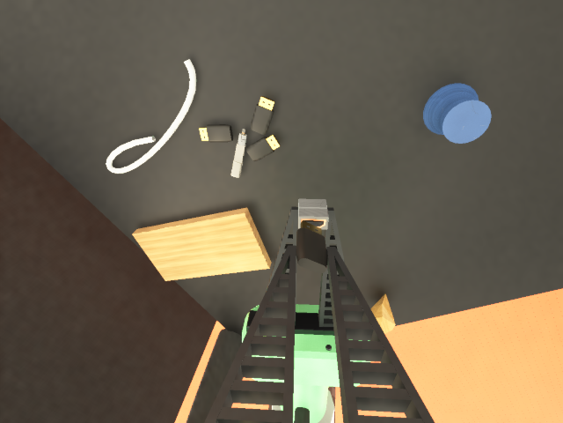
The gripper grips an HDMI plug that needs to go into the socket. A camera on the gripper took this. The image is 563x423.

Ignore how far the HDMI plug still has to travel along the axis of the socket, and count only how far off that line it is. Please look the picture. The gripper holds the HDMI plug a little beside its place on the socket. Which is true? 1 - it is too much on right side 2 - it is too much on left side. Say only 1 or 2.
2
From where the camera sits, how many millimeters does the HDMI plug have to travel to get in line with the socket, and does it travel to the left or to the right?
2 mm, to the right
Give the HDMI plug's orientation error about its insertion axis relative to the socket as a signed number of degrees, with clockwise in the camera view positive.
26.8°
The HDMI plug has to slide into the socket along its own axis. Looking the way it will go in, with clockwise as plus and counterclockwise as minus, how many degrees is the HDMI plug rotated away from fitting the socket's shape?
+26.8°
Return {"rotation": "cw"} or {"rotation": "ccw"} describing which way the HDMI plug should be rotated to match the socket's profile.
{"rotation": "ccw"}
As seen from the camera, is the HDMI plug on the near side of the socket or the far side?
near
